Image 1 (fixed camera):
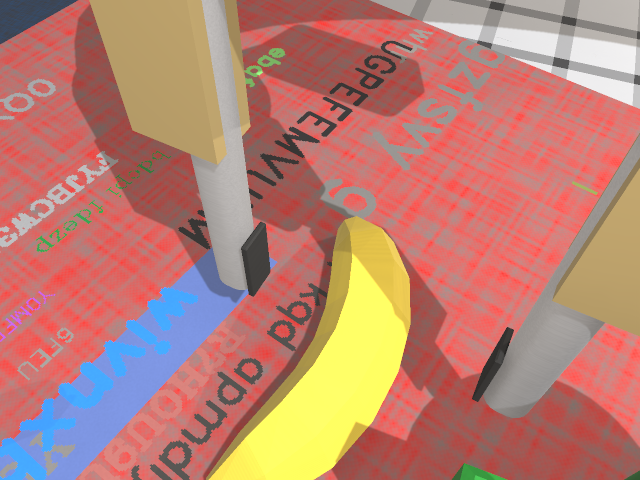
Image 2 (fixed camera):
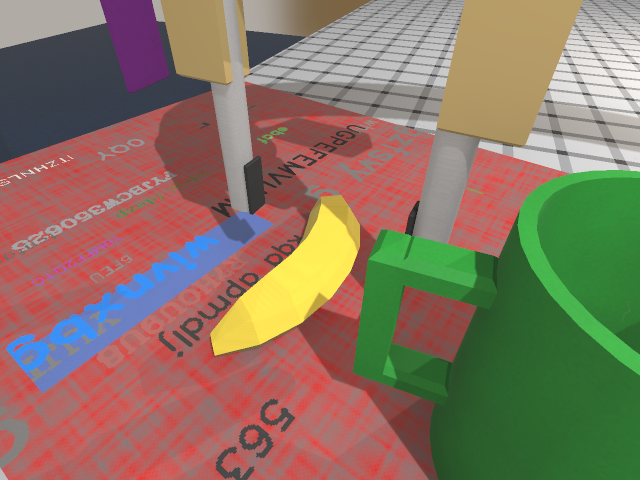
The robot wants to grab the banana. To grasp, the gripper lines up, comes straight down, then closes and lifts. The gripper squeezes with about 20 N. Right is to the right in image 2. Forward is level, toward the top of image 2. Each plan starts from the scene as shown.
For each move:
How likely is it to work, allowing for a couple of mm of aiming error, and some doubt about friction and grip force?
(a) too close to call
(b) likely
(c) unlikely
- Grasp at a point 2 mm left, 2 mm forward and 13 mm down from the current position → a
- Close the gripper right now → c
